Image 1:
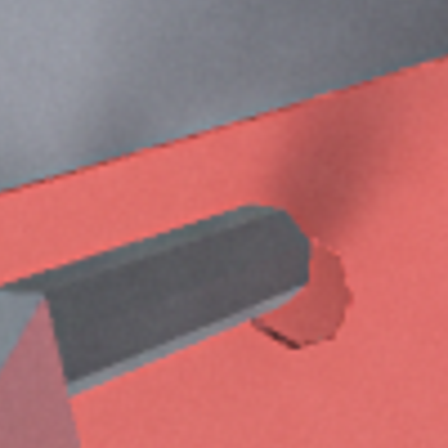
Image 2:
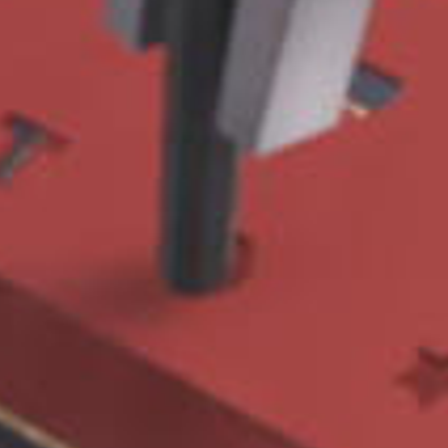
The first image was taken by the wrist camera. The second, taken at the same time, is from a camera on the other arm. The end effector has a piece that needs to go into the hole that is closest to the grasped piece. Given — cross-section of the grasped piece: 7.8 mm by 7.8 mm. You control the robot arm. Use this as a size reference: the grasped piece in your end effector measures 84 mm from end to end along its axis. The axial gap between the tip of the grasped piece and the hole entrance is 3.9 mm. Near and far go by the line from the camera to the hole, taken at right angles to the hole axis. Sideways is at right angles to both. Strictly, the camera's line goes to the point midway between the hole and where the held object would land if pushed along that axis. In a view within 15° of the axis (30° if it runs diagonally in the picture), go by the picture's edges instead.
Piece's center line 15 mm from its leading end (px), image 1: [168, 292]
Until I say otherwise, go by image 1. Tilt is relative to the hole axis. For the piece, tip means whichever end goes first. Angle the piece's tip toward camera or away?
away
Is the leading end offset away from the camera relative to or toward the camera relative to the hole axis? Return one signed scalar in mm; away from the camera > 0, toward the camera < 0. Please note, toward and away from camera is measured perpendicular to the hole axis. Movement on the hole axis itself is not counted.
0.3
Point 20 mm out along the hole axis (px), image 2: [186, 164]
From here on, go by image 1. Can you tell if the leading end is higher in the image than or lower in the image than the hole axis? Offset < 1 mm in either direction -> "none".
Higher
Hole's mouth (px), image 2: [216, 261]
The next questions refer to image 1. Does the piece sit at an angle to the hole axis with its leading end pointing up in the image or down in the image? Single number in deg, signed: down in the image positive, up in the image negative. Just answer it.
-4
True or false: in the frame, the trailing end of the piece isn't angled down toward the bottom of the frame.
False
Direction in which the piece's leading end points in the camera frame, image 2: [-0.18, 0.54, 0.82]
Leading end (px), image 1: [265, 254]
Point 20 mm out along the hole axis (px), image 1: [210, 316]
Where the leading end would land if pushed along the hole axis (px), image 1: [281, 250]
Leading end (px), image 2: [193, 266]
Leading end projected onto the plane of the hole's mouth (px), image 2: [199, 284]
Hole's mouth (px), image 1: [296, 291]
